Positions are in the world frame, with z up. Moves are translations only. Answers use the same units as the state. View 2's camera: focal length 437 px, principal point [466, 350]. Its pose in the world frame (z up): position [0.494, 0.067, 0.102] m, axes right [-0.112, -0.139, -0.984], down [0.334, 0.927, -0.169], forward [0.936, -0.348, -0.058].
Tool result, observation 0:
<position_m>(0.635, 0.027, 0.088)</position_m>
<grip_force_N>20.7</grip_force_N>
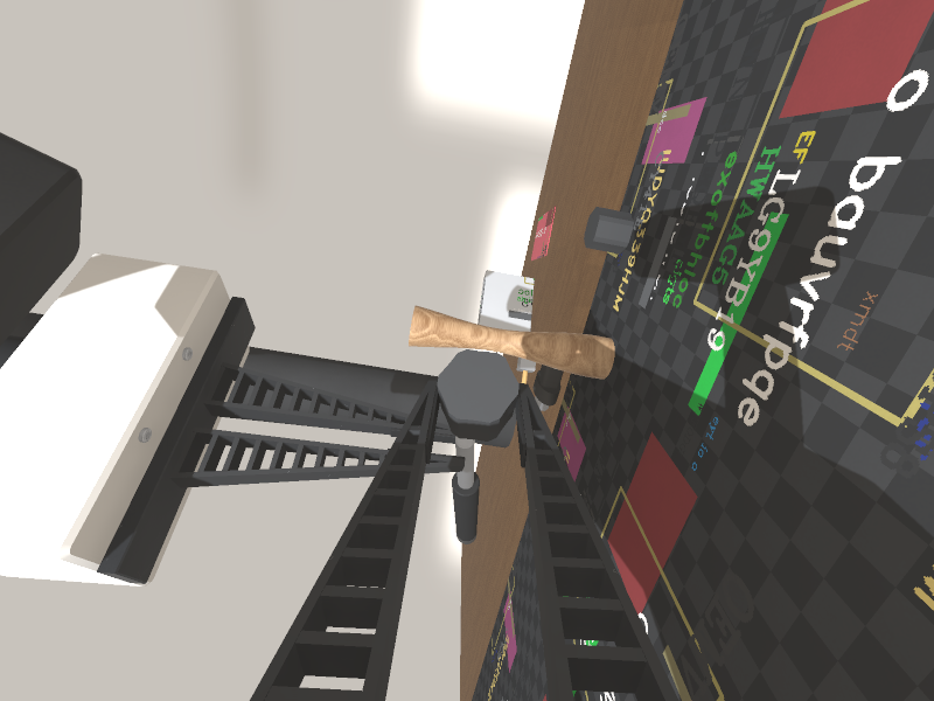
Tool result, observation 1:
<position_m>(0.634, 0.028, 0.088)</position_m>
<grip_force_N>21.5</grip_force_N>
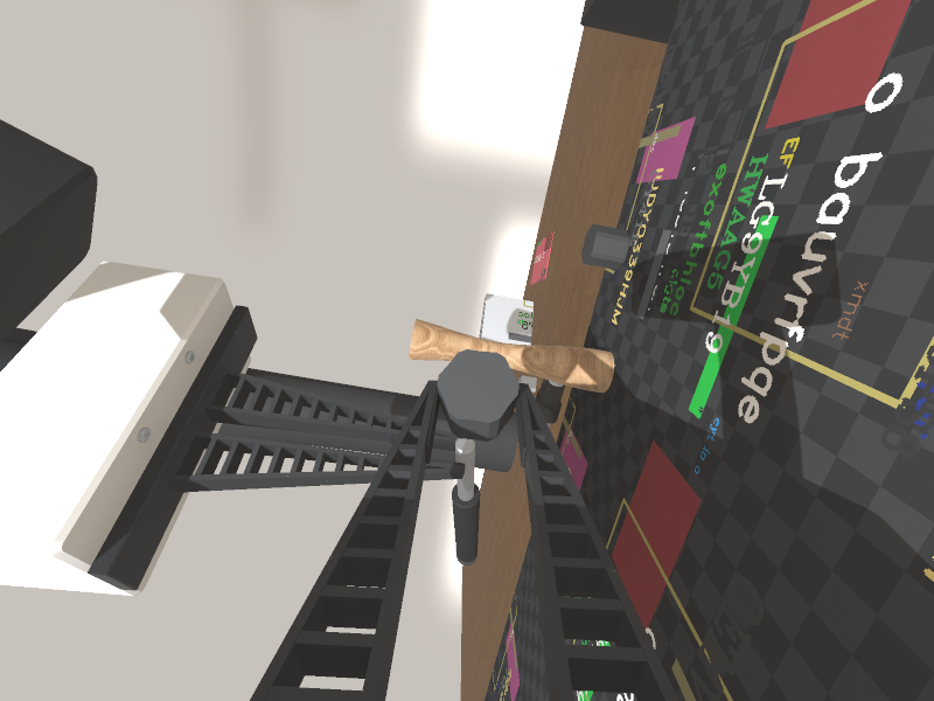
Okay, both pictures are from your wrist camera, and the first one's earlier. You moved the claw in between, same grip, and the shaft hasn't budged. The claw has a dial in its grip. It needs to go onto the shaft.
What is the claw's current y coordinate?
0.028 m
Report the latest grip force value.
21.5 N
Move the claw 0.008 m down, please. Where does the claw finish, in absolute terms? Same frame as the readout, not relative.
(0.634, 0.028, 0.080)
